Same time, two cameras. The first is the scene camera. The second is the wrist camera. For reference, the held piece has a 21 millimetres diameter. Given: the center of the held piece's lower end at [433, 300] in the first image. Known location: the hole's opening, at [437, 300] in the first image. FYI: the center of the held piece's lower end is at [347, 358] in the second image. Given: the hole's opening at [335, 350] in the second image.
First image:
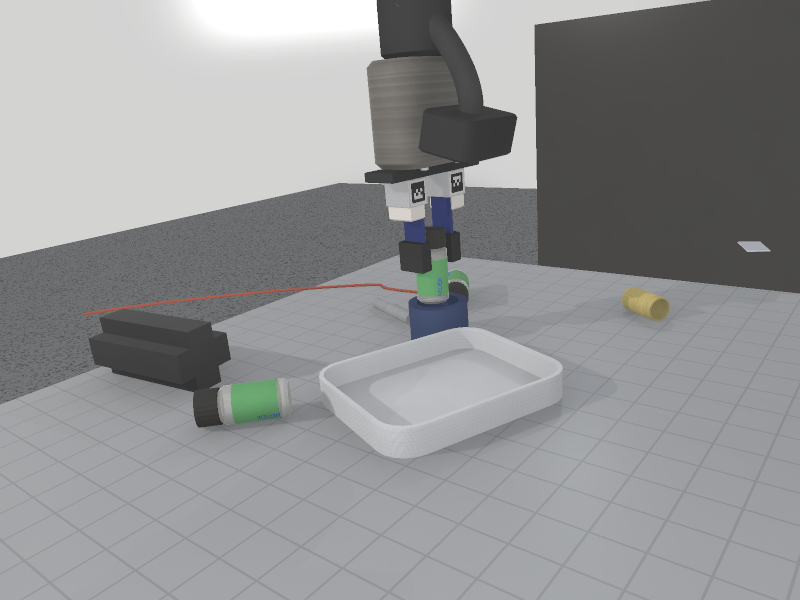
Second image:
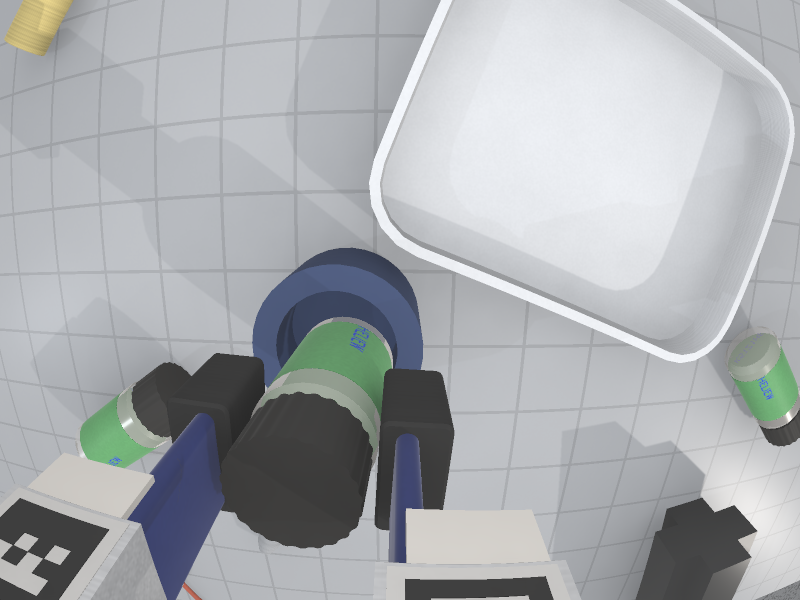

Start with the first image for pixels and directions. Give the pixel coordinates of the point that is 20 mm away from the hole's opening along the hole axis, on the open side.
[435, 272]
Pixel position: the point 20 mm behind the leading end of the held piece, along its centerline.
[432, 271]
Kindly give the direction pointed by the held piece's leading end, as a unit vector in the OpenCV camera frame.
[0.06, 0.97, 0.25]
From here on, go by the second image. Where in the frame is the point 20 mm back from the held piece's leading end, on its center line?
[329, 399]
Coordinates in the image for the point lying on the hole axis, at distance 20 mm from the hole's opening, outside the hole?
[321, 388]
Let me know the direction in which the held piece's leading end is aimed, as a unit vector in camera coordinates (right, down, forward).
[0.06, -0.27, 0.96]
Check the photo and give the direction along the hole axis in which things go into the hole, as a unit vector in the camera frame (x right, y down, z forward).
[0.00, -0.25, 0.97]
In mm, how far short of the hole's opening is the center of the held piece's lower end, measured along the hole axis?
0.7 mm
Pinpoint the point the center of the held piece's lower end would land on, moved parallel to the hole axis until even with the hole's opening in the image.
[347, 357]
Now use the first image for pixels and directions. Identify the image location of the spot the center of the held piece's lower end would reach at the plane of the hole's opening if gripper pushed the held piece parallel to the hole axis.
[433, 301]
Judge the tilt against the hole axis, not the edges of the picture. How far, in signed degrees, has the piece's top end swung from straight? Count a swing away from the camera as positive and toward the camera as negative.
+3°
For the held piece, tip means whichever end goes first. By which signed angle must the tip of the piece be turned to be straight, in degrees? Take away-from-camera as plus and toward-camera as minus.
+3°
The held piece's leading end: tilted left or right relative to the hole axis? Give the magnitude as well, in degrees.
1 degree left
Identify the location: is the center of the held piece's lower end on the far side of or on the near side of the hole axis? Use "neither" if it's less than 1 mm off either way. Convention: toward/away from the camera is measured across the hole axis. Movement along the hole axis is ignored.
near side
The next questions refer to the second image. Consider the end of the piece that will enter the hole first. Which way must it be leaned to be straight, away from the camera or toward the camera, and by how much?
Away from the camera, 2°
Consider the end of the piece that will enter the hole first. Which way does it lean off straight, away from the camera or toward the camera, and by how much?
Toward the camera, 2°
